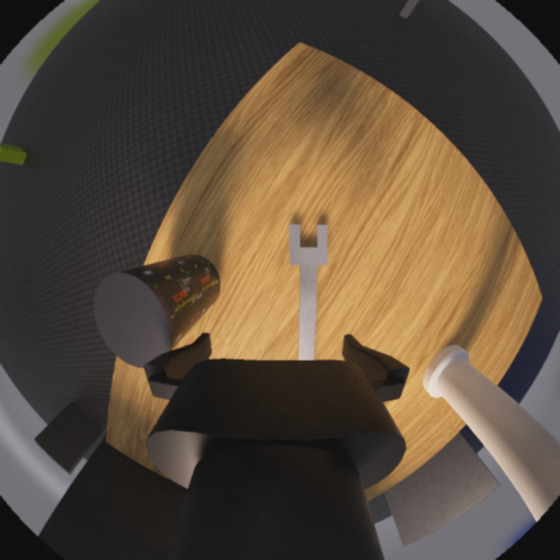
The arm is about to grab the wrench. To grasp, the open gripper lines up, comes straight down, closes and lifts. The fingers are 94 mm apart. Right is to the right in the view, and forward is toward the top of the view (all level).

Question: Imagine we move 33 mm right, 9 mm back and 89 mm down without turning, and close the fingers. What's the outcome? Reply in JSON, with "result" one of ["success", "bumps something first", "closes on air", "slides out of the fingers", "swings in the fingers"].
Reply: {"result": "success"}

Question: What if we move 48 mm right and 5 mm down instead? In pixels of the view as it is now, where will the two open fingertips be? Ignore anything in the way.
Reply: [278, 342] and [396, 337]

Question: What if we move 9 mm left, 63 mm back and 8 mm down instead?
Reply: [214, 400] and [321, 402]

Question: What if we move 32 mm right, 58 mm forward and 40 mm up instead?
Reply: [243, 272] and [426, 275]

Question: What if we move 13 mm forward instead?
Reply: [209, 326] and [344, 328]

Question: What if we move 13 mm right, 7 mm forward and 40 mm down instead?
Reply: [237, 315] and [345, 315]

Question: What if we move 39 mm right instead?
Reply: [265, 345] and [390, 341]

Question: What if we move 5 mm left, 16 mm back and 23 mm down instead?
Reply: [215, 348] and [327, 350]
